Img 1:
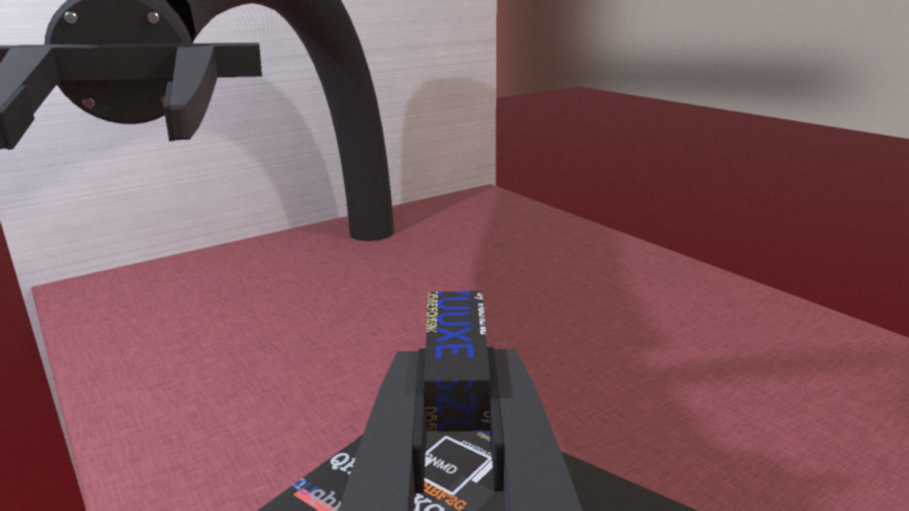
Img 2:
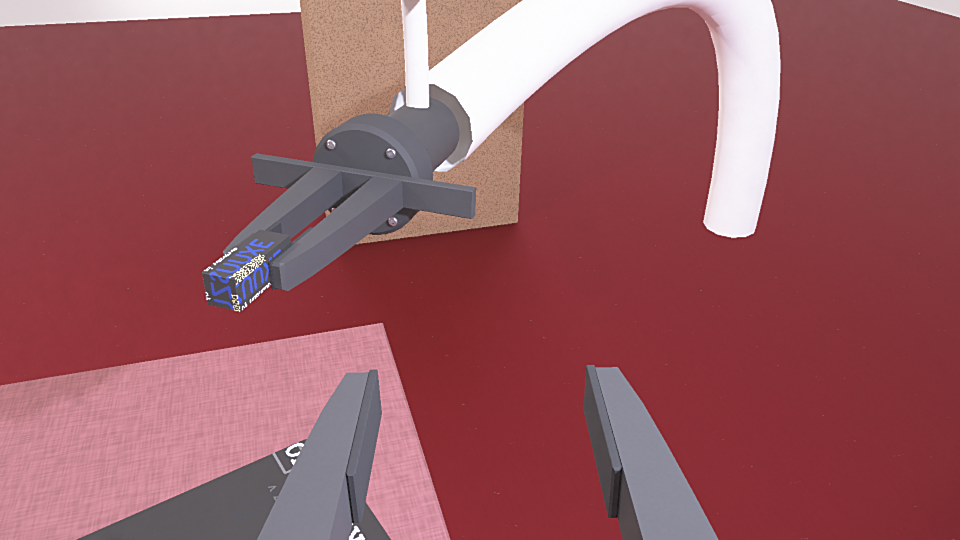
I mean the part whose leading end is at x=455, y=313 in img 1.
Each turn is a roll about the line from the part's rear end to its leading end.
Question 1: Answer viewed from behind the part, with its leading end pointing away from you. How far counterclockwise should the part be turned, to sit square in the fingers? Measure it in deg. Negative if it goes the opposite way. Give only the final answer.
0
